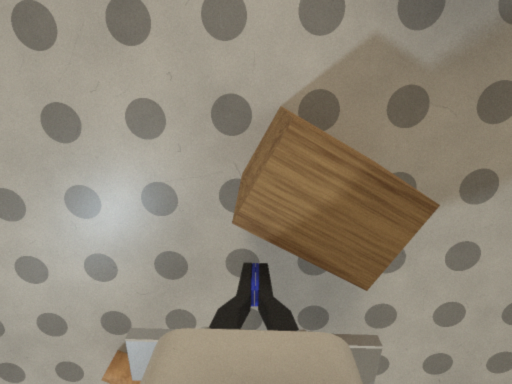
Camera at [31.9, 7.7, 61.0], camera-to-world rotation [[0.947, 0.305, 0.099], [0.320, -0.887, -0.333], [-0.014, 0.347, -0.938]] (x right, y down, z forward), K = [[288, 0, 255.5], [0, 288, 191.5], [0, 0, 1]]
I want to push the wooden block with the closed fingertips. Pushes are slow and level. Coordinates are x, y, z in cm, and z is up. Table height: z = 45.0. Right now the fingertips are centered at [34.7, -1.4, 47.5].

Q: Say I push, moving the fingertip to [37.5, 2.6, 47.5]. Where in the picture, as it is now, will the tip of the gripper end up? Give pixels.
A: [331, 222]

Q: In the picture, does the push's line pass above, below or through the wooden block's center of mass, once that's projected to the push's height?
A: Below it

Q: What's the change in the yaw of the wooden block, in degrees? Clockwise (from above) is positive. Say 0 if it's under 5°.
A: -26
